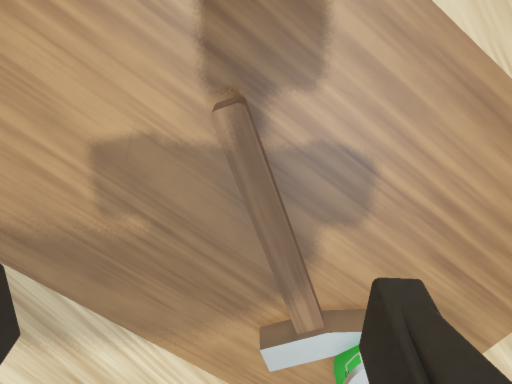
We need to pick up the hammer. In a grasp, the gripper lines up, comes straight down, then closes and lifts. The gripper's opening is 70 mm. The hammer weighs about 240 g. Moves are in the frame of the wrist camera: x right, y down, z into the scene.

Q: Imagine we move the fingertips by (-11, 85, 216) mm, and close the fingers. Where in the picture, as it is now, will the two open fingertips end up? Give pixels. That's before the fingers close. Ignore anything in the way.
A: (172, 344) and (271, 347)

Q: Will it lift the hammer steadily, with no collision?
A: No.

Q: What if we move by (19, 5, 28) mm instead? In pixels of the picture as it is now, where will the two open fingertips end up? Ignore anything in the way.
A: (146, 291) and (409, 301)

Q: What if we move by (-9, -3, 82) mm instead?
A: (110, 240) and (290, 247)

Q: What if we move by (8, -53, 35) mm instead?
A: (114, 79) and (362, 92)

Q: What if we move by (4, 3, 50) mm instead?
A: (116, 268) and (338, 277)

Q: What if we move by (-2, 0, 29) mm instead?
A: (66, 273) and (327, 283)

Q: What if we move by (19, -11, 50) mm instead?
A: (164, 224) and (385, 234)

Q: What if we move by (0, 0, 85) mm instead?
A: (134, 247) and (310, 254)
